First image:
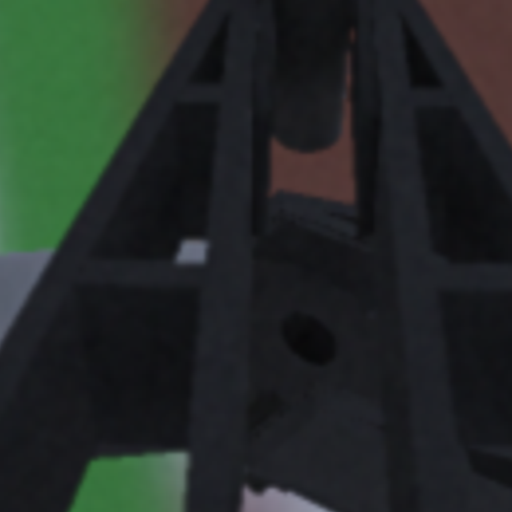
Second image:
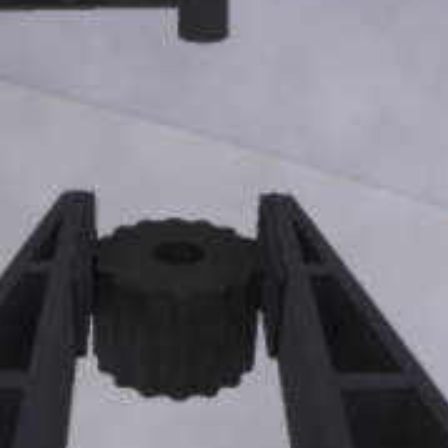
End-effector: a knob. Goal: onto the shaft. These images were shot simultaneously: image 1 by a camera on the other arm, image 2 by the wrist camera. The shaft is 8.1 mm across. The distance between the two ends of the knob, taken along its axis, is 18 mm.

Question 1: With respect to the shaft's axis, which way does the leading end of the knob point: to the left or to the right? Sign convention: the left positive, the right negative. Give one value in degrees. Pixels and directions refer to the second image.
-1.8

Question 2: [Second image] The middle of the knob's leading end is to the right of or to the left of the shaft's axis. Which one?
Left

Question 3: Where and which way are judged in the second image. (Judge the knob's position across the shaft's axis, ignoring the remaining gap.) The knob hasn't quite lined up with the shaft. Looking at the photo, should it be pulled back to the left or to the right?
It should be pulled back to the right.

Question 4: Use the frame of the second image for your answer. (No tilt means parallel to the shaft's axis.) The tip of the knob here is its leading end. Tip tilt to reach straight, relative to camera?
29.4° away from the camera.

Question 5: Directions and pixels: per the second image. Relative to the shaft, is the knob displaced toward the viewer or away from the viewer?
Toward the viewer
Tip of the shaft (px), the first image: (306, 126)
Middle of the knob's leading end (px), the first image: (309, 338)
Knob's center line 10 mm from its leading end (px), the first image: (270, 380)
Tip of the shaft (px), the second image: (203, 35)
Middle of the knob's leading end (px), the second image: (178, 253)
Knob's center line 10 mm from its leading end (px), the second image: (176, 310)
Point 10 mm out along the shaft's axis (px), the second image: (202, 96)
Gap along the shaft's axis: 35 mm
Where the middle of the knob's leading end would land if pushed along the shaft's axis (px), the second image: (181, 32)
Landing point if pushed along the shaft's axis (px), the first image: (322, 148)

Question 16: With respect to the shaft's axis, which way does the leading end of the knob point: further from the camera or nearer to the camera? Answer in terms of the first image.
Further
